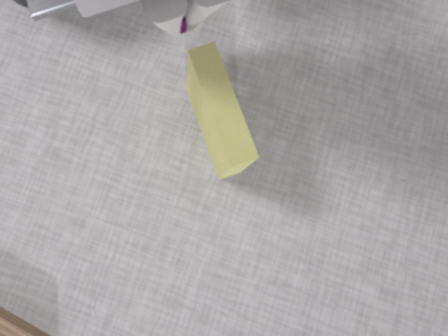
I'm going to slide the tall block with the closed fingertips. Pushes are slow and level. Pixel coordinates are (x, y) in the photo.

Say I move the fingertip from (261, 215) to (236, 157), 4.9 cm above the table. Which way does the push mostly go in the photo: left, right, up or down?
up

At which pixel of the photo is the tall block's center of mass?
(217, 118)

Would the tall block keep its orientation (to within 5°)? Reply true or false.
true
